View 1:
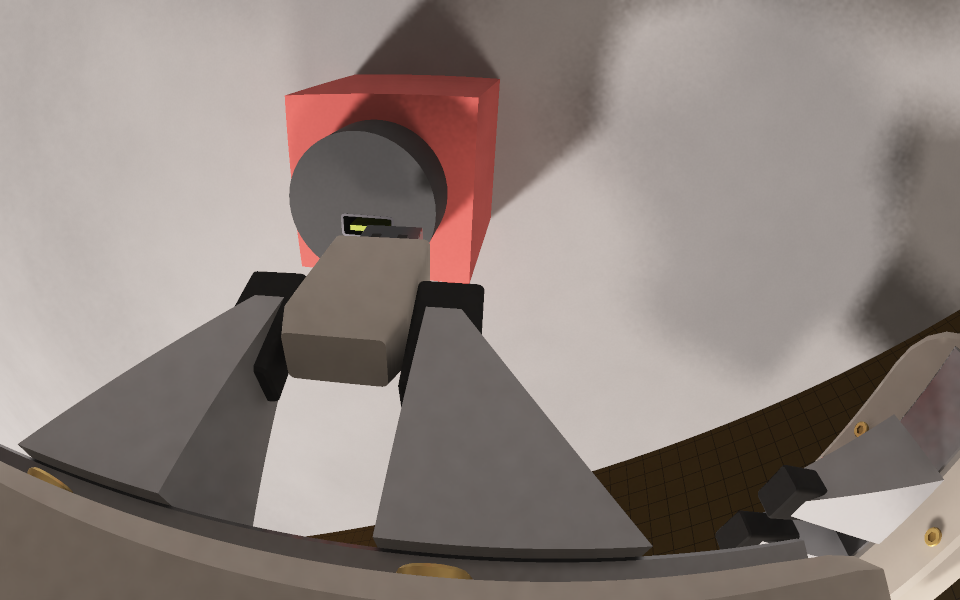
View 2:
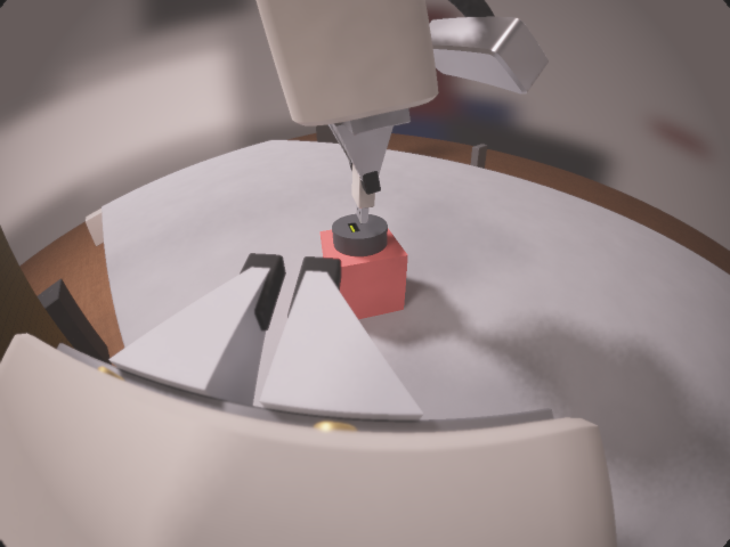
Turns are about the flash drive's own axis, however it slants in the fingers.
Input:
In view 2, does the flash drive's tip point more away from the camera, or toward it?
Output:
away
